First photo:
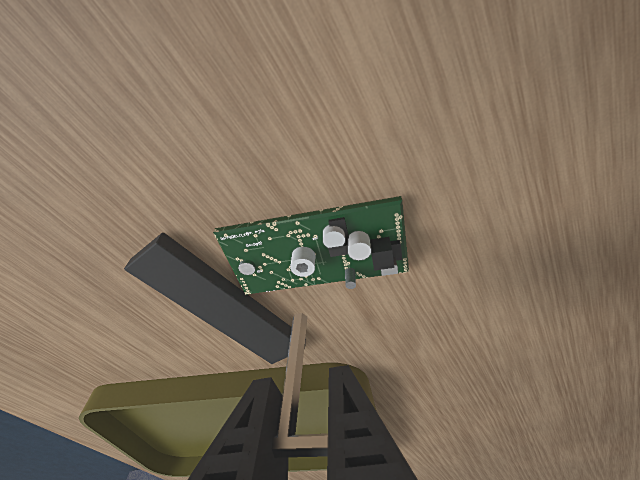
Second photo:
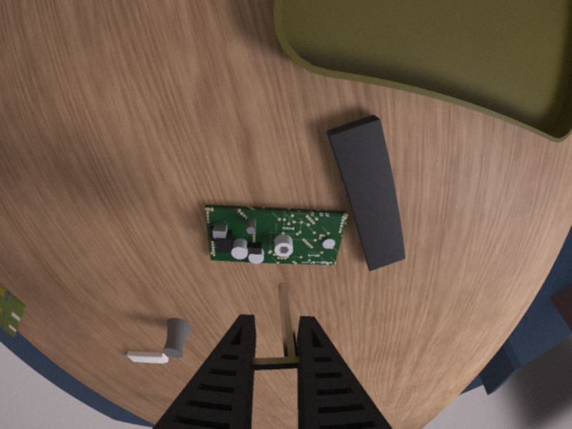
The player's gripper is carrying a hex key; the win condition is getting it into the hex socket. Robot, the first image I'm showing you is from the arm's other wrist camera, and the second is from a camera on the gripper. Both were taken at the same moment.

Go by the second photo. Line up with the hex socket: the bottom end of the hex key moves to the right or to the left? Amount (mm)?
right, 1 mm
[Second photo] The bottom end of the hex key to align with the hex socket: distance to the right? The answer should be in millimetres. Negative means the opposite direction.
1
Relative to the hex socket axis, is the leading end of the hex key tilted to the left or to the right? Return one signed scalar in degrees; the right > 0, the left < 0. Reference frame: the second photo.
-3
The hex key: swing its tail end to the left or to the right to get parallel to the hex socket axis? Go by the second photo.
left
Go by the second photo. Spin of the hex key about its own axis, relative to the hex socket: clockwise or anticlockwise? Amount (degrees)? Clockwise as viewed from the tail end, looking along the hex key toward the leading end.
anticlockwise, 3 deg
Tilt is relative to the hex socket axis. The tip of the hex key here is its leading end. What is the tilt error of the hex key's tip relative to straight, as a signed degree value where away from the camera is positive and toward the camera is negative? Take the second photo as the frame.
+2°
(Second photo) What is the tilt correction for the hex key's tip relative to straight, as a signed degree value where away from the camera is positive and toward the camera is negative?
-2°
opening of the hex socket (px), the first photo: [302, 267]
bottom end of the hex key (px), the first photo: [300, 316]
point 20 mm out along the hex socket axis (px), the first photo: [298, 312]
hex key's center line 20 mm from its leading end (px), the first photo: [292, 379]
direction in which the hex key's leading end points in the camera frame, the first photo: [0.06, -0.67, 0.74]
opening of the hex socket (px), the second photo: [283, 250]
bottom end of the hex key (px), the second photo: [283, 285]
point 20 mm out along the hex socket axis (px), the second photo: [285, 281]
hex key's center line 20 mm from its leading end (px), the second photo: [287, 324]
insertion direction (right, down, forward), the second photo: [-0.04, -0.56, 0.82]
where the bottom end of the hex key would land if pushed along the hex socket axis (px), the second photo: [282, 250]
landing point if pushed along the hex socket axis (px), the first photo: [304, 267]
